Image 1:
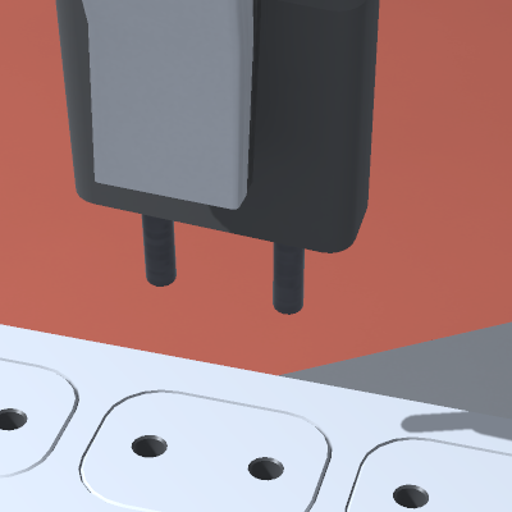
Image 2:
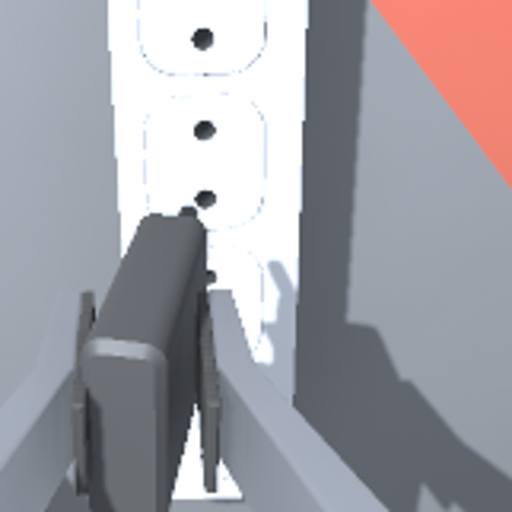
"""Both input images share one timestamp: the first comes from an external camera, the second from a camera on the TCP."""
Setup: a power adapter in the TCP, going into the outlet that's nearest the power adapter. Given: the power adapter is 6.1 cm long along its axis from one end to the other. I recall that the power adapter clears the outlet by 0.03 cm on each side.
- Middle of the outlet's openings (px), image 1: (207, 457)
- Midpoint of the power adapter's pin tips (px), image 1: (224, 291)
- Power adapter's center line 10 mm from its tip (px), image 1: (223, 242)
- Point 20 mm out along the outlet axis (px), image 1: (210, 355)
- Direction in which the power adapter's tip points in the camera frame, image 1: [-0.05, 0.68, 0.73]
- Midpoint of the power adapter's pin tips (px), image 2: (189, 250)
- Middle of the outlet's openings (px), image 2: (205, 165)
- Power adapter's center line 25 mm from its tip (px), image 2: (167, 317)
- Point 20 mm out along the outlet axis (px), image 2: (210, 202)
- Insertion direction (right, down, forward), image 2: [-0.02, -0.43, 0.90]
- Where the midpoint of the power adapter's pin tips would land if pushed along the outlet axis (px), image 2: (182, 178)
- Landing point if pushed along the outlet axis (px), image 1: (217, 484)

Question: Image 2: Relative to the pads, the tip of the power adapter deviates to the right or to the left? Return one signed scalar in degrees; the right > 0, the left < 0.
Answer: 13

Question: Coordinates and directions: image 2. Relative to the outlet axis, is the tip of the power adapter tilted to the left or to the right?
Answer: Right

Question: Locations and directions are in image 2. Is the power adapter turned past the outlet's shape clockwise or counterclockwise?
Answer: clockwise

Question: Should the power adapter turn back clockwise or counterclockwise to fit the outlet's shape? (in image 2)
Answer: counterclockwise

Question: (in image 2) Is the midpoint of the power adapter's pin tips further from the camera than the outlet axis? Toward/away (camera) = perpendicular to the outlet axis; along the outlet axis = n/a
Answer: Yes

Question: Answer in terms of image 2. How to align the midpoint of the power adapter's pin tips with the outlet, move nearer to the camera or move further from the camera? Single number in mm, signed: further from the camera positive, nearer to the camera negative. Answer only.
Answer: -2.7

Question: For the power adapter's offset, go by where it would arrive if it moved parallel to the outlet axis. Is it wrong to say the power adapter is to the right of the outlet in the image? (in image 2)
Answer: Yes

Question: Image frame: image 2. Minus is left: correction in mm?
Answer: 6.1 mm

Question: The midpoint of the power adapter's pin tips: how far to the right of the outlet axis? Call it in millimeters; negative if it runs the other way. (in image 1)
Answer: 1.7

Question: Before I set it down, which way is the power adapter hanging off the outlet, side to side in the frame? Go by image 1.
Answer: Right

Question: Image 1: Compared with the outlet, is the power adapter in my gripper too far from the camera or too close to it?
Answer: It's too close to the camera.

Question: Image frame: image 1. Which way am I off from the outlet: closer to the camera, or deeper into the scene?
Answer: Closer to the camera.
